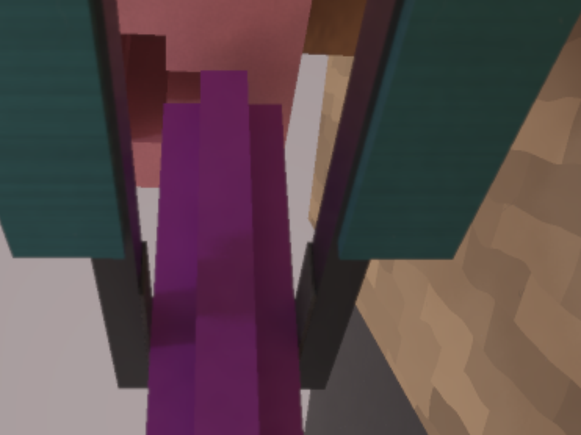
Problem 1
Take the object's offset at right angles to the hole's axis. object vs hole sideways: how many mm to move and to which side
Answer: 20.6 mm, left
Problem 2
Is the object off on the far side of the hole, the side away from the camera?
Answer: Yes
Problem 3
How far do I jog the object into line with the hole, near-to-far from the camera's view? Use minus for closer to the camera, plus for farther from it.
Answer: -1.5 mm
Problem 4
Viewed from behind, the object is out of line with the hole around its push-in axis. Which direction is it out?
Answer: Counterclockwise
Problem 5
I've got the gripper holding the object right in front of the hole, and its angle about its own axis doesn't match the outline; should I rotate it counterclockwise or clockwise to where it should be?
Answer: Rotate it 2° clockwise.
